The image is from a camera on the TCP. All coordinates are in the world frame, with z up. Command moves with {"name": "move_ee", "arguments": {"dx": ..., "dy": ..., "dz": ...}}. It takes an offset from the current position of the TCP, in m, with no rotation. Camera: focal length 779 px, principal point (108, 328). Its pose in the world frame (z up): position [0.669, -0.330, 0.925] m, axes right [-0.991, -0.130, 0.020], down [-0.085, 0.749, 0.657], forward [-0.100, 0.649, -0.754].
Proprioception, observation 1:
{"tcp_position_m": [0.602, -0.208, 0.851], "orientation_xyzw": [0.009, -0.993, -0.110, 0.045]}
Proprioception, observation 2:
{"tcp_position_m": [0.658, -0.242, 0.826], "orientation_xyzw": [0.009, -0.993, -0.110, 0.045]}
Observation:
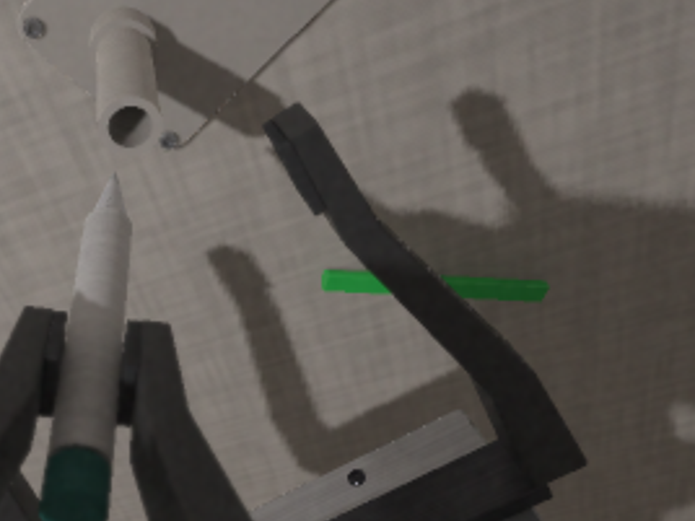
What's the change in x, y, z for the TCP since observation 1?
[0.056, -0.034, -0.025]
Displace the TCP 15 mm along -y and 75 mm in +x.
{"name": "move_ee", "arguments": {"dx": 0.075, "dy": -0.015, "dz": 0.000}}
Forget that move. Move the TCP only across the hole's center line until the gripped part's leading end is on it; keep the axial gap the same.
{"name": "move_ee", "arguments": {"dx": -0.003, "dy": -0.007, "dz": 0.000}}
